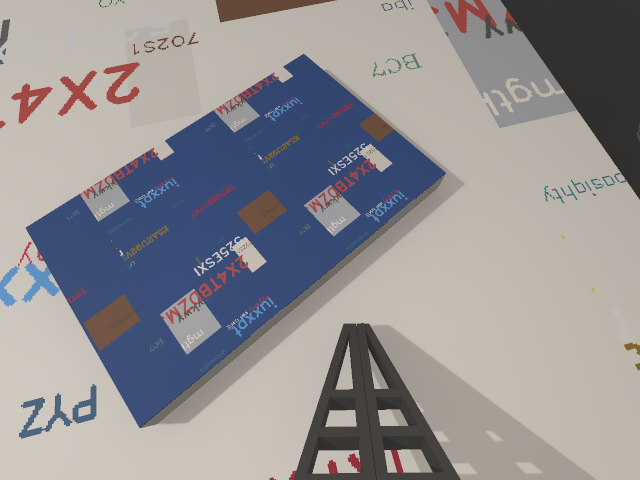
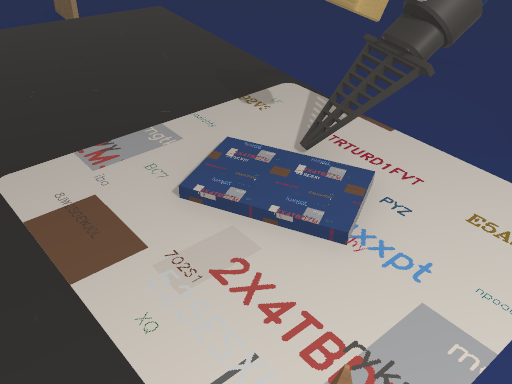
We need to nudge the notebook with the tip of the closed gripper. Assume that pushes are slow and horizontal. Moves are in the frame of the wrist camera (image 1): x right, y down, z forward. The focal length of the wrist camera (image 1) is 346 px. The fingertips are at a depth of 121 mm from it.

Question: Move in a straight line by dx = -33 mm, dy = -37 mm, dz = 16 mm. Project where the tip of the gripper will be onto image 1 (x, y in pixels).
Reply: (267, 225)

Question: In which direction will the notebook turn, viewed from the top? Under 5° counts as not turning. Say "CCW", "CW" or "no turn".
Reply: no turn
